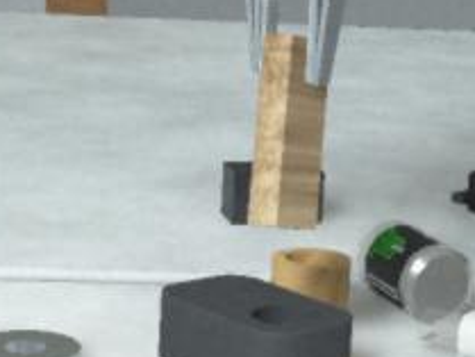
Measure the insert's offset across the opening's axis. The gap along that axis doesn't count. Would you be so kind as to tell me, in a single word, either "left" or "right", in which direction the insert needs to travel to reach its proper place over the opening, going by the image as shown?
right
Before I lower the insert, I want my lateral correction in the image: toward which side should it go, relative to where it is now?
The right.
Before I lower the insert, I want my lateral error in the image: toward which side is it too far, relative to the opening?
The left.
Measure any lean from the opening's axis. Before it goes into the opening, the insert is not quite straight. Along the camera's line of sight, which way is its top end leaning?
Away from the camera
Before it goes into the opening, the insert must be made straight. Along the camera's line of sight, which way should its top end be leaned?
Toward the camera
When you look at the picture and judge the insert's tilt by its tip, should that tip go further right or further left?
The tip should go further right.
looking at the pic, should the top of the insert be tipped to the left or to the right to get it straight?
left
